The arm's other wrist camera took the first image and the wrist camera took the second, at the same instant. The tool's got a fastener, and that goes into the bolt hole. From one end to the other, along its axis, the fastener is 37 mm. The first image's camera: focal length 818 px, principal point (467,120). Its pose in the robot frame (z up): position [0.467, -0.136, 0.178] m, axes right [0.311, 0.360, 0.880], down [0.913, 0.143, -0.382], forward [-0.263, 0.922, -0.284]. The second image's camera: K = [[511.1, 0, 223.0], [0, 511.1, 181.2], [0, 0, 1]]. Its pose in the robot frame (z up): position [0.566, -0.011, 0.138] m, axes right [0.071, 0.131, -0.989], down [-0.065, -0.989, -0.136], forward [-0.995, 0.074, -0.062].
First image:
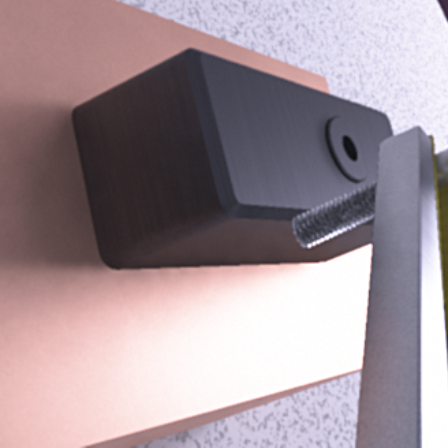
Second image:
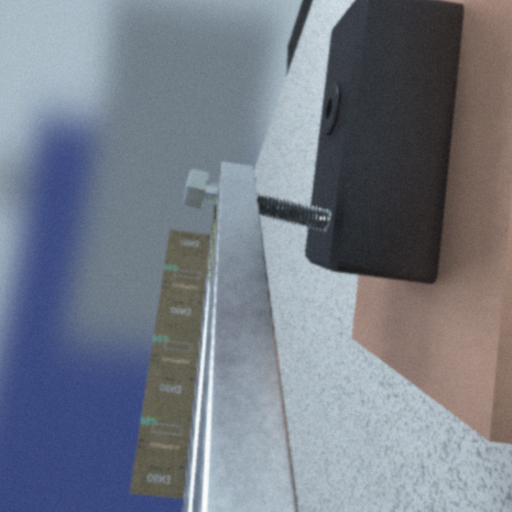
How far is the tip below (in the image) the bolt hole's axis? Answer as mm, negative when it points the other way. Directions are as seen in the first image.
11.6
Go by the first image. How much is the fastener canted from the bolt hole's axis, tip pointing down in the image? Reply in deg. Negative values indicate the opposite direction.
1
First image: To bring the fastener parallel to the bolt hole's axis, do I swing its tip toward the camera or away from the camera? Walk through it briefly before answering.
If it were straight, the fastener would be seen about 60° from end-on
It's seen about 66° from end-on
Its tail end leans 66 - 60 = 6° away from the camera, so its tip points toward the camera
Answer: away
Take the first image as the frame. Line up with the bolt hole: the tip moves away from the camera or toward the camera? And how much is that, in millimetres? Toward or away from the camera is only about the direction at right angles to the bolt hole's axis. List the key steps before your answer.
The first image: tip at (300,232), bolt hole at (350,148)
The second image: tip at (327,221), bolt hole at (328,108)
Let g be the gap along the axis, d the offset away from the first image's camera, and s the offset downward in the first image
s ≈ 11.6 mm
In the first image it looks -14.3 mm out along the axis: 0.91 g + 0.42 d - 0.01 s = -14.3
In the second image it looks 28.0 mm across the axis (down is positive): -0.87 d - 0.49 s = 28.0
Solving: g = 2.3 mm, d = -38.7 mm
Answer: away, 38.7 mm
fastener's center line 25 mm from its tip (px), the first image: (423,177)
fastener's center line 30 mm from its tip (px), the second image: (213,193)
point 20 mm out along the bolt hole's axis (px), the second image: (263,99)
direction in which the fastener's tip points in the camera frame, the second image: [0.97, 0.23, 0.00]
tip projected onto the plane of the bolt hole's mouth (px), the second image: (336,222)
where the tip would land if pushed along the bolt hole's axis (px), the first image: (289,237)
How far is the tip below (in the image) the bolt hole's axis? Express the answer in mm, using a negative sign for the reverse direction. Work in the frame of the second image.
30.8
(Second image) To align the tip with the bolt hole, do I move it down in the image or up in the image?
up
